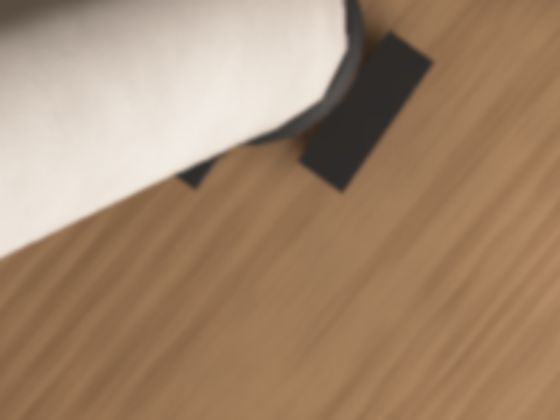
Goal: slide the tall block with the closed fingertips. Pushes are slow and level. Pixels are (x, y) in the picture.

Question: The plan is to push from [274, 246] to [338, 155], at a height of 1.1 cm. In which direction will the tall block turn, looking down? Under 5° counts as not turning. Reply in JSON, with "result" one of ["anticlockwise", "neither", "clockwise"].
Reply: {"result": "neither"}

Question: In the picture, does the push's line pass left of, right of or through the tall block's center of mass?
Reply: Through it

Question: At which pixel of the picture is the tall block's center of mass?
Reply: [367, 111]

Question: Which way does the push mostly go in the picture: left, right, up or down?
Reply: up
